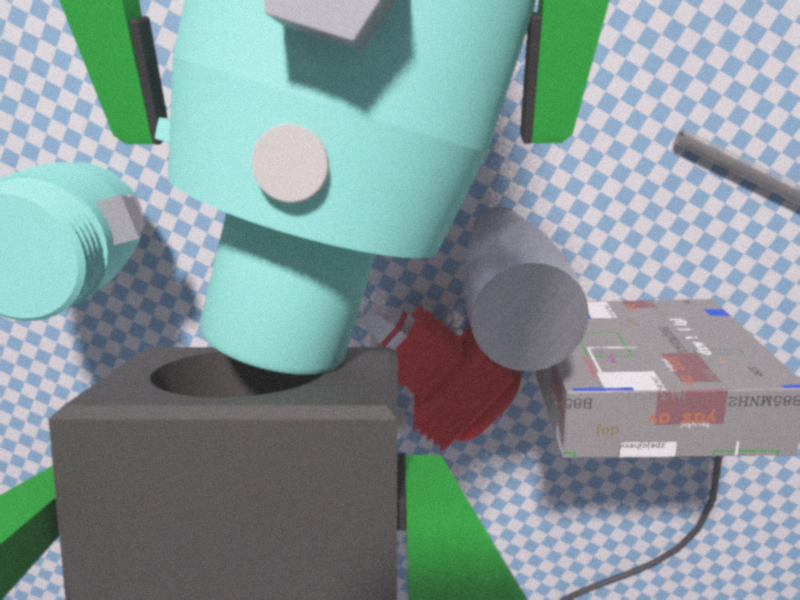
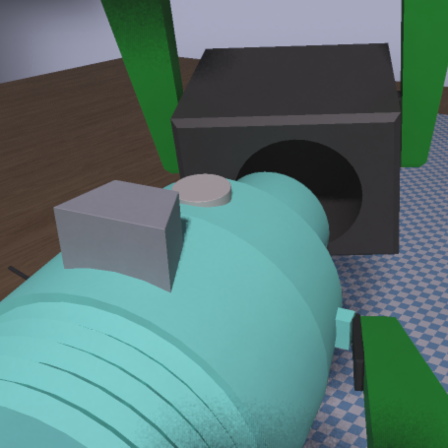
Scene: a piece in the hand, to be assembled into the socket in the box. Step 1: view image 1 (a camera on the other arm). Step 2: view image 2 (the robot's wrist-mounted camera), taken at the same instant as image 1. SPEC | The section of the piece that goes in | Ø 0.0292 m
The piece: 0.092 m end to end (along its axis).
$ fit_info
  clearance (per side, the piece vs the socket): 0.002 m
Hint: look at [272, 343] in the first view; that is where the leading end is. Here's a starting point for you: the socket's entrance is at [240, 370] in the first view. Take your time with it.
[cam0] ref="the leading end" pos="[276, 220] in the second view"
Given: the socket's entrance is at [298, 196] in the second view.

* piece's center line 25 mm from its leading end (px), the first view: [304, 223]
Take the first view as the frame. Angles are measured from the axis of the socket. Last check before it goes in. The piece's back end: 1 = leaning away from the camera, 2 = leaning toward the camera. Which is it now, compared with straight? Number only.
2
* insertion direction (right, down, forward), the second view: [0.01, -0.48, 0.88]
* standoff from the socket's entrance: 4 mm
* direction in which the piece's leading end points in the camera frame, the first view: [-0.29, 0.93, 0.24]
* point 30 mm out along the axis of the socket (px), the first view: [233, 214]
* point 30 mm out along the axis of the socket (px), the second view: [290, 269]
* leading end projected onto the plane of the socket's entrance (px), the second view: [278, 211]
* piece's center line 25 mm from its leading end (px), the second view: [235, 275]
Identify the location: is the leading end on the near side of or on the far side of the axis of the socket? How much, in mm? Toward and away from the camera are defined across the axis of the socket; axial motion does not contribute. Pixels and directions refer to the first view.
far side, 3 mm
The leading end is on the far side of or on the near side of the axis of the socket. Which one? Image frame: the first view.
far side
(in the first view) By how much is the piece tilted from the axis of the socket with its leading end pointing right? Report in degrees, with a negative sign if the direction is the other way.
-16
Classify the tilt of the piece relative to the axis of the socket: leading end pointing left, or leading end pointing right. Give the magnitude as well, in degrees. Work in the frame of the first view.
left, 16°
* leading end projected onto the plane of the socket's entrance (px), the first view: [273, 364]
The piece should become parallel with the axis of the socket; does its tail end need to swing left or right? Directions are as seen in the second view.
right
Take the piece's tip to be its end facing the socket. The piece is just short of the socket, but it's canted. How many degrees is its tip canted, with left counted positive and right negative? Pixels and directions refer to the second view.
-17°
